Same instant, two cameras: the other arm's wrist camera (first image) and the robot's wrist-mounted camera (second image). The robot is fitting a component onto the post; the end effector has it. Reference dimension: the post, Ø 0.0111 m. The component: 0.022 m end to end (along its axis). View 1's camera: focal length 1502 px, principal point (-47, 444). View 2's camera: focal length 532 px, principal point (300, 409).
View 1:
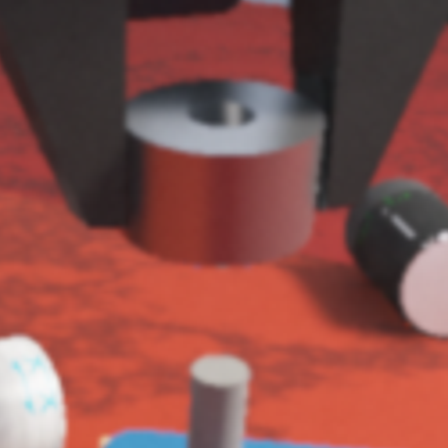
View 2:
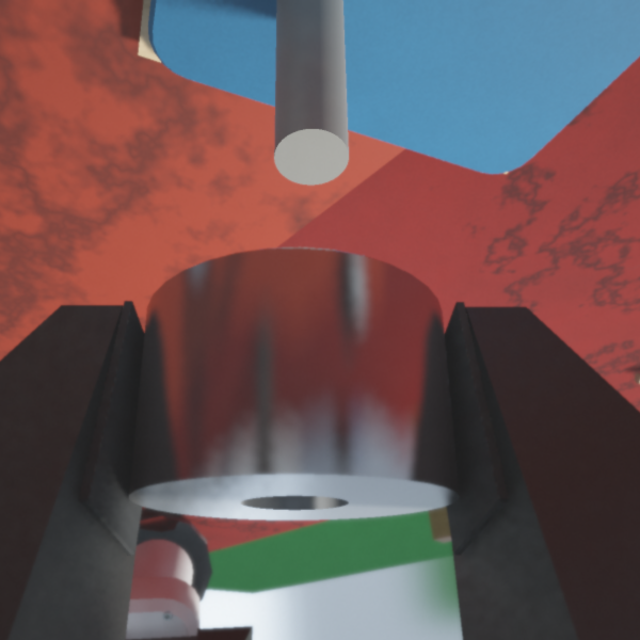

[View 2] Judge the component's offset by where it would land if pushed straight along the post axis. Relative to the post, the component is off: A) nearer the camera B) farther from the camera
A
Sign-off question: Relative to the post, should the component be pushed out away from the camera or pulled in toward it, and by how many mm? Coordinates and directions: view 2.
Out away from the camera, 4 mm
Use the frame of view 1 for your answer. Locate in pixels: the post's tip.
(220, 370)
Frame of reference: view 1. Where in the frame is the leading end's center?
(213, 224)
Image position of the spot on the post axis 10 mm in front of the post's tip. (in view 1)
(223, 325)
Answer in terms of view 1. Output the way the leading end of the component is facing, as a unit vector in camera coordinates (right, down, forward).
[0.03, 0.83, 0.56]
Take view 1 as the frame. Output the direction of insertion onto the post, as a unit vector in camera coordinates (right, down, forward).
[0.03, 0.83, 0.56]
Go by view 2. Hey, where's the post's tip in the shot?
(311, 158)
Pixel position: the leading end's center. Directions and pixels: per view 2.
(294, 330)
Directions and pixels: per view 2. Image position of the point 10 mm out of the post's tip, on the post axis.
(312, 215)
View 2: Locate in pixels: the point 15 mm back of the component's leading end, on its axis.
(294, 447)
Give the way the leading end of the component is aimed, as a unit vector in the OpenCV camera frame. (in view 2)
[0.00, -0.95, 0.30]
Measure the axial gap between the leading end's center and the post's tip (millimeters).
30
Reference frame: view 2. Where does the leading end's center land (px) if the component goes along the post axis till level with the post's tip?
(295, 139)
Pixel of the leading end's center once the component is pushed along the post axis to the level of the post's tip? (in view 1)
(202, 362)
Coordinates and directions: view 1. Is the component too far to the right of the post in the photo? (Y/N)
N
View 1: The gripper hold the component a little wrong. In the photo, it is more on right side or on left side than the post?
Left side
